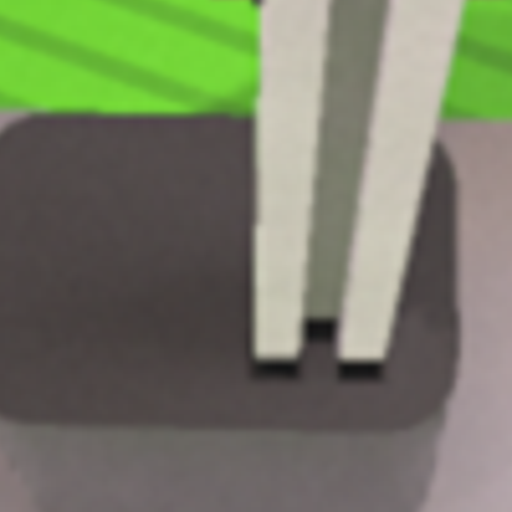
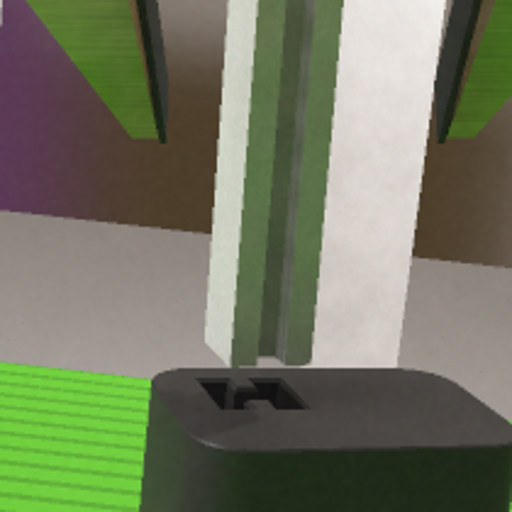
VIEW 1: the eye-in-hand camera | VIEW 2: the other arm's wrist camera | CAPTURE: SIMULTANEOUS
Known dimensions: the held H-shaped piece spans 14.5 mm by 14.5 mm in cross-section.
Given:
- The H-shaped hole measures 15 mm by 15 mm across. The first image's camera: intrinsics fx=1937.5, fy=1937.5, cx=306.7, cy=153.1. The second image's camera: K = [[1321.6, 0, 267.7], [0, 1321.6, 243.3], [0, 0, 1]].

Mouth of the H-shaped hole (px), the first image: (319, 315)
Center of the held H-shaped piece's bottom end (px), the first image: (319, 296)
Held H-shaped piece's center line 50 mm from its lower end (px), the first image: (339, 119)
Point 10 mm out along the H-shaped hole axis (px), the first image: (319, 288)
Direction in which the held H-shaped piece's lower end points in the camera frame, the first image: [-0.03, 0.39, 0.92]
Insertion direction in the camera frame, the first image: [0.00, 0.39, 0.92]
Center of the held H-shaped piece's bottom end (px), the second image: (256, 353)
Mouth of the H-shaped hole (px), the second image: (252, 393)
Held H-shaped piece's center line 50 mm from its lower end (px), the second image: (279, 64)
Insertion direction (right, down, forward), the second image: [-0.11, 0.97, 0.21]
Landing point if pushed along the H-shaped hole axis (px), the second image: (252, 392)
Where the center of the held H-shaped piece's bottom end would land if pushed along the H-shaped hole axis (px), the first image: (319, 316)

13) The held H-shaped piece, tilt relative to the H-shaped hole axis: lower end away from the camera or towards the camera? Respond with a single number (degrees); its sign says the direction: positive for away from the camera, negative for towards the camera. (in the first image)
0
